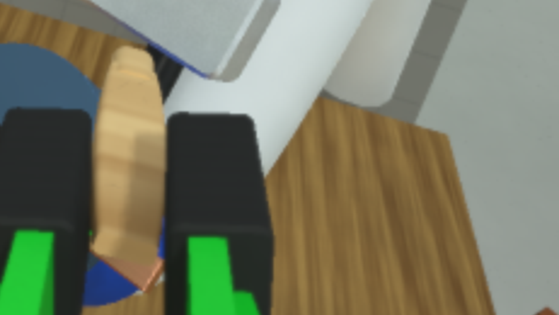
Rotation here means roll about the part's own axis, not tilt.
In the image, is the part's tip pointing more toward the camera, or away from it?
away
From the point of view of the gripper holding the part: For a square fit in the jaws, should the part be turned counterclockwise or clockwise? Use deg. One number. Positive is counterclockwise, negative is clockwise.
15.2
